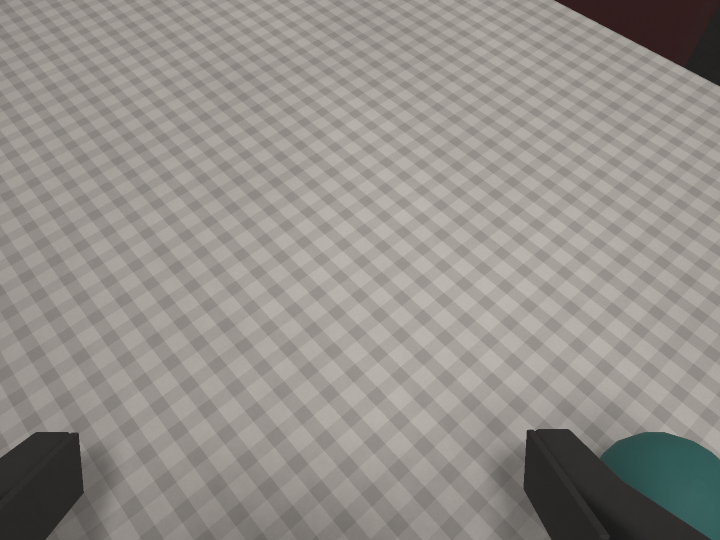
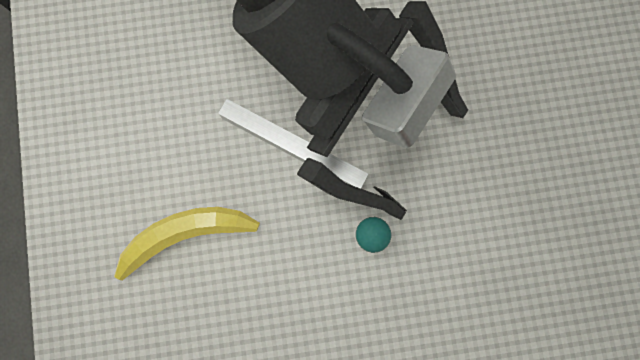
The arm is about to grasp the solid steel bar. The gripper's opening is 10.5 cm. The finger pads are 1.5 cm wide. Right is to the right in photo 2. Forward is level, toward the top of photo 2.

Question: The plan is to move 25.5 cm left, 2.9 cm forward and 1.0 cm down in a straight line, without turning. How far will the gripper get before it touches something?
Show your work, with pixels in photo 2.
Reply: Path of the gripper's tip: (429, 161) to (168, 134)
Height above the table: 2.6 cm to 1.7 cm
Nothing is in the way.
Answer: All the way
